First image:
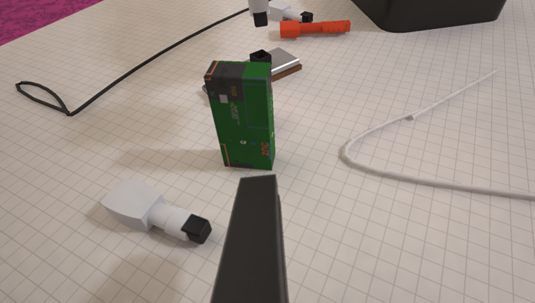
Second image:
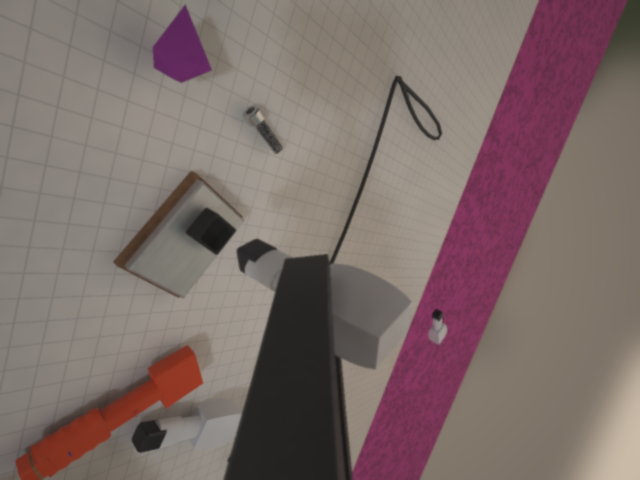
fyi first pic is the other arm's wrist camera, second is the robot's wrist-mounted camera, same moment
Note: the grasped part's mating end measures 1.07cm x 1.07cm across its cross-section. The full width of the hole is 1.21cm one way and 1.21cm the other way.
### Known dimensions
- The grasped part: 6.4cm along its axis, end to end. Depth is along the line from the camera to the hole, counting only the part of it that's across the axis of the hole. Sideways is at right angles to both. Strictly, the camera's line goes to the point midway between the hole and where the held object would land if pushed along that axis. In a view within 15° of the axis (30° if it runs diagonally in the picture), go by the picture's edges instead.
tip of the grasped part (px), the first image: (261, 24)
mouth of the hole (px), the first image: (260, 54)
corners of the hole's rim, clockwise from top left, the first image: (250, 54), (262, 49), (269, 54), (258, 59)
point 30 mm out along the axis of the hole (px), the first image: (257, 20)
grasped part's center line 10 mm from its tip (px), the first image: (259, 11)
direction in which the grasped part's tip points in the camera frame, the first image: [0.13, 0.71, 0.69]
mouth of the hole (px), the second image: (217, 234)
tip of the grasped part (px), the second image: (247, 253)
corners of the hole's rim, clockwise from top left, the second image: (217, 216), (234, 231), (217, 252), (199, 238)
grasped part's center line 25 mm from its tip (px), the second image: (294, 280)
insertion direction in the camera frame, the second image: [-0.71, -0.34, 0.61]
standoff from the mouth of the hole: 27.9 mm
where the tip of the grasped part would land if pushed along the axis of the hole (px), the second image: (209, 230)
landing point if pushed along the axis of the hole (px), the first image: (263, 56)
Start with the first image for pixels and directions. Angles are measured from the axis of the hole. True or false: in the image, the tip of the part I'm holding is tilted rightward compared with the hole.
True
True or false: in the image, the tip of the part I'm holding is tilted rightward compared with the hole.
True
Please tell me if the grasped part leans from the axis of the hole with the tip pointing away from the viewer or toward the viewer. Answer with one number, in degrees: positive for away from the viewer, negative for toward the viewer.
-2
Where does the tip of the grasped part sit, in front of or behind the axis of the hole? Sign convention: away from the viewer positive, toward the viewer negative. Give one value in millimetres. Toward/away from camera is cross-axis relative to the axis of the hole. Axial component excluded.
-3.7
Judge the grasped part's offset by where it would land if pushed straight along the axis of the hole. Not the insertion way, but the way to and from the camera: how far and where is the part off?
3.7 mm too close to the camera
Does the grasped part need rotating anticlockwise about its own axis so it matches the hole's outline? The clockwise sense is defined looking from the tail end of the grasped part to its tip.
yes
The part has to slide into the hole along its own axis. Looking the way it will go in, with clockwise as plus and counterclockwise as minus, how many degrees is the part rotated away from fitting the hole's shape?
+34°
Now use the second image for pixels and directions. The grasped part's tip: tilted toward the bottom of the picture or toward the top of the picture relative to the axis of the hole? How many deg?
2° down
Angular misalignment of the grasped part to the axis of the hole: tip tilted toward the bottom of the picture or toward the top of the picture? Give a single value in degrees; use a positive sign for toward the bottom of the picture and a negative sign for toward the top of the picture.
2
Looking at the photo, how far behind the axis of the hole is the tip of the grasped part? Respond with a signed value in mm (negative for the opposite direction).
-4.6
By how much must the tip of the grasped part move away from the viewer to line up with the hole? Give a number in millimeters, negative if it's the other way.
4.6
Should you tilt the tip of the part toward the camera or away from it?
away
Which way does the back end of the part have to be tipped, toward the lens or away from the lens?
Toward the lens
